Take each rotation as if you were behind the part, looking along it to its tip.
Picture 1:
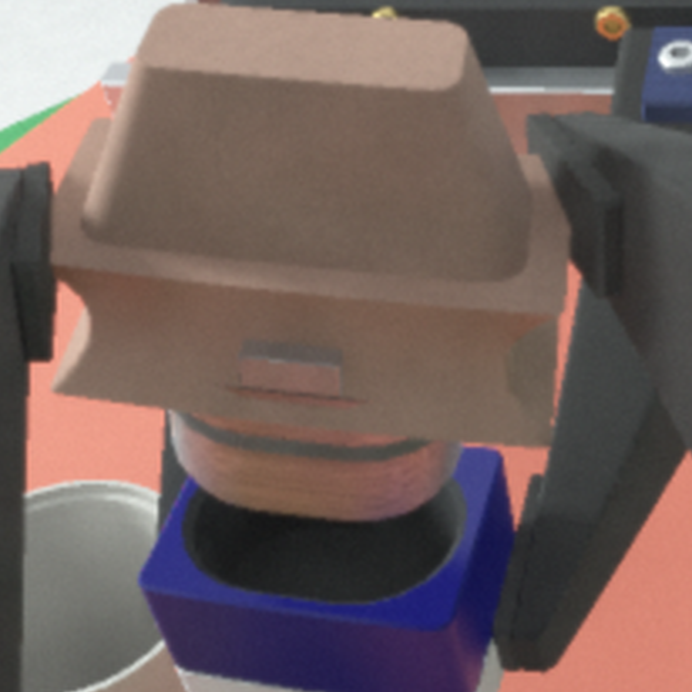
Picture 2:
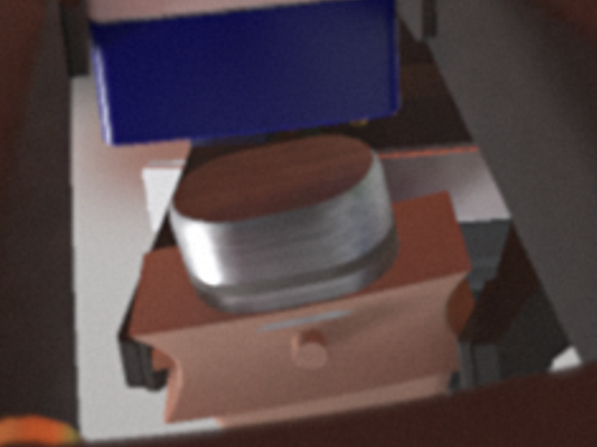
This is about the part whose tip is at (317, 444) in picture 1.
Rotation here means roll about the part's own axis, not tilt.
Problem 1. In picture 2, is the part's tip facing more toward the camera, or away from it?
toward

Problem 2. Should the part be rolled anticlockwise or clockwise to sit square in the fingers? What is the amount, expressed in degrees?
18 degrees anticlockwise
